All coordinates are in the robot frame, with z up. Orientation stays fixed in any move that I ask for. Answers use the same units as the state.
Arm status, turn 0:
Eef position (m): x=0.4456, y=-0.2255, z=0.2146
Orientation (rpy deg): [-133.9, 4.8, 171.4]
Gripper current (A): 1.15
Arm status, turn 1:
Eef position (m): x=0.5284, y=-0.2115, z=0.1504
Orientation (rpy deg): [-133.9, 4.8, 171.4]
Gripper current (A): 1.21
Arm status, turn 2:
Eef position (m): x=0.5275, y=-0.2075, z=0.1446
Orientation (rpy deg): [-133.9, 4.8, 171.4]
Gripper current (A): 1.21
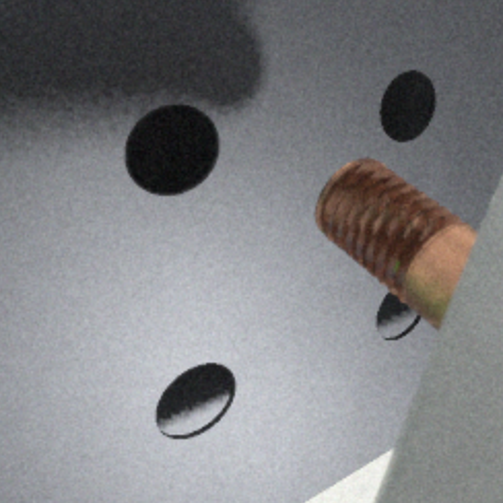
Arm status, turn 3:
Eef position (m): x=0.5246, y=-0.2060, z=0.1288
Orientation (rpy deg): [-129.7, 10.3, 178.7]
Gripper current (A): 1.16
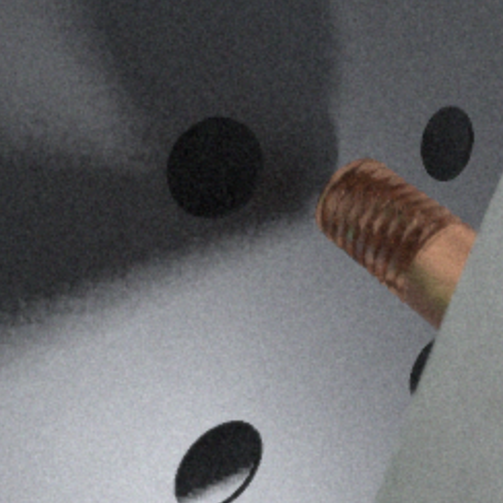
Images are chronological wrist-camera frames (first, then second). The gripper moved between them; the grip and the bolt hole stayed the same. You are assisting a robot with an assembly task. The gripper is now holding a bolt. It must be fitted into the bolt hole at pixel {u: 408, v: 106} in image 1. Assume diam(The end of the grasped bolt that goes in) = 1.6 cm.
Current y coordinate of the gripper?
-0.2060
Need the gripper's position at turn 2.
x=0.5275, y=-0.2075, z=0.1446
